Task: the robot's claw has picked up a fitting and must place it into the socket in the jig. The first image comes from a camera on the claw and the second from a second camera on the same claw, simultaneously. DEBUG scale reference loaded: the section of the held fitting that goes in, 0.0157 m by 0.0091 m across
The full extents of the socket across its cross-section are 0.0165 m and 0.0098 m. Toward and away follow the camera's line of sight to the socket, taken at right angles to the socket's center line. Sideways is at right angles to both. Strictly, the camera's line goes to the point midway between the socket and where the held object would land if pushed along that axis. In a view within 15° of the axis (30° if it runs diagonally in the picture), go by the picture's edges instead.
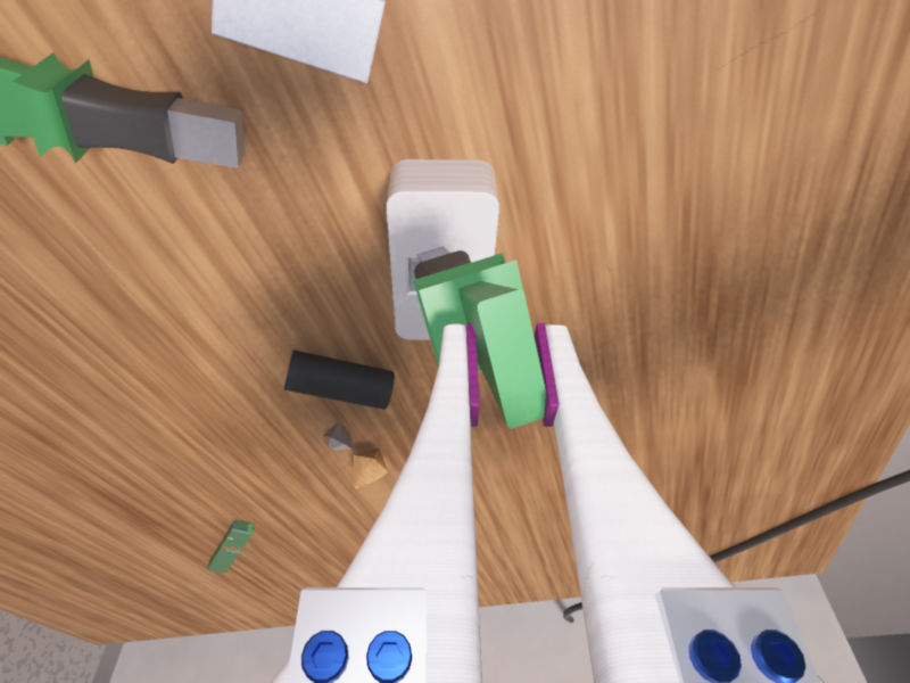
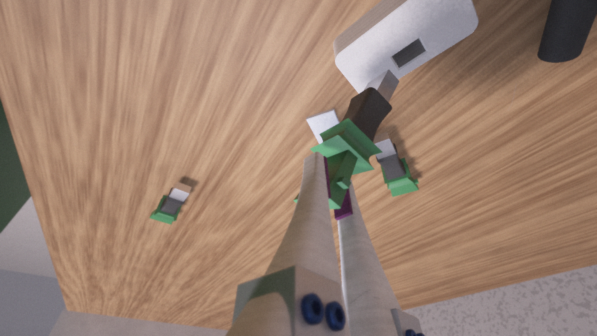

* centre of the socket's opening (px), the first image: x=421, y=276
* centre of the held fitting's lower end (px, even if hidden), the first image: x=435, y=272
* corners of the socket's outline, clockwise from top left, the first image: x=407, y=259, x=434, y=259, x=434, y=293, x=409, y=292
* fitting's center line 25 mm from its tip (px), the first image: x=451, y=289
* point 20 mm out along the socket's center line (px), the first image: x=420, y=313
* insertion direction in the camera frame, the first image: [0.00, -0.72, 0.70]
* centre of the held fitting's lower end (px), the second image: x=383, y=81
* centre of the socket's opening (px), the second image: x=409, y=54
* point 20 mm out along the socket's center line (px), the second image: x=418, y=72
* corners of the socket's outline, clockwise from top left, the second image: x=391, y=57, x=419, y=38, x=426, y=51, x=399, y=68
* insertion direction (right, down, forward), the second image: [0.03, -0.76, 0.65]
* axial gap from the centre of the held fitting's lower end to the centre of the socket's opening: 17.6 mm
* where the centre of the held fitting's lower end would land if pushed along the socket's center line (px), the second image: x=378, y=65
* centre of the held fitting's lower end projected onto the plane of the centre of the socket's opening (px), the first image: x=435, y=240
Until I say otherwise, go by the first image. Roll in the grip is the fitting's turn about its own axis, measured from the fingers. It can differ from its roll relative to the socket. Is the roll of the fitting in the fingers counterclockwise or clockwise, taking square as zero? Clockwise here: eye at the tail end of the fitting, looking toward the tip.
counterclockwise
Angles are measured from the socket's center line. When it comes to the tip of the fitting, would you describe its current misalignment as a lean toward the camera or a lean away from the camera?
Away
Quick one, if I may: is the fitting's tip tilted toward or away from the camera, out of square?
Away
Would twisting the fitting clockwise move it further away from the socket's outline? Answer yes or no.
No
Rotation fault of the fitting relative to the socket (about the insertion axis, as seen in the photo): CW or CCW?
CCW
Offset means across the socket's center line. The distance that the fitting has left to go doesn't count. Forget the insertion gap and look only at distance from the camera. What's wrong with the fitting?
Too close to the camera.
